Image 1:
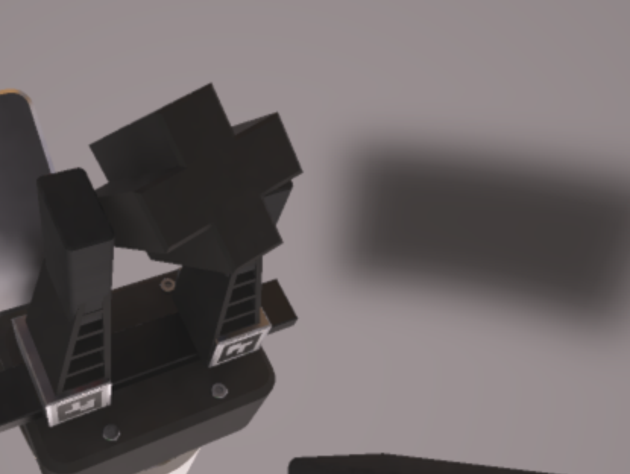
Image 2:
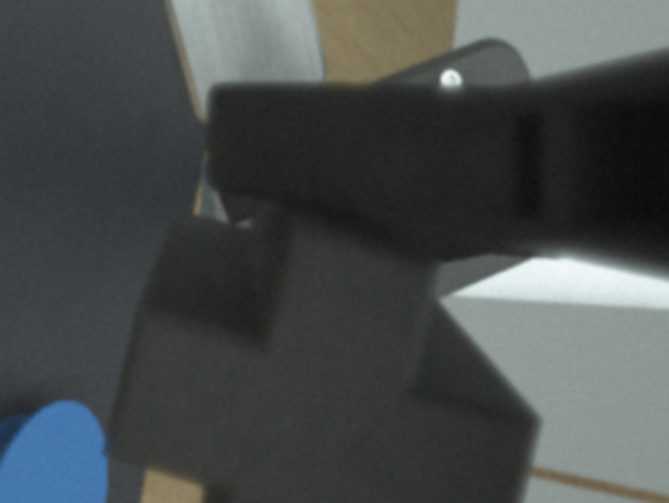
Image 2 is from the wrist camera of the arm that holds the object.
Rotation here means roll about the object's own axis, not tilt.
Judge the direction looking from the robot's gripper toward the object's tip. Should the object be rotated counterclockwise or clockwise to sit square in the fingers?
counterclockwise
